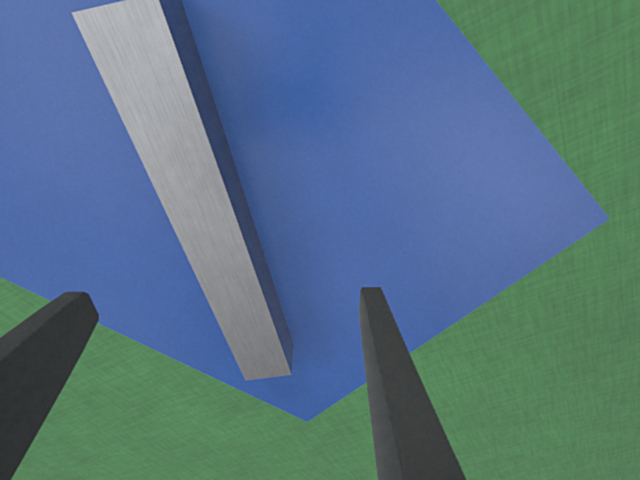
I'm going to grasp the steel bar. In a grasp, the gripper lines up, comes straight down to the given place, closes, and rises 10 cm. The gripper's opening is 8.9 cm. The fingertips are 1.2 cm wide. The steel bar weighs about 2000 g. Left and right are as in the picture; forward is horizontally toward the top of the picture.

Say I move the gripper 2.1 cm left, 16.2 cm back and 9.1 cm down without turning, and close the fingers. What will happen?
A finger catches its edge, and pushes it aside.
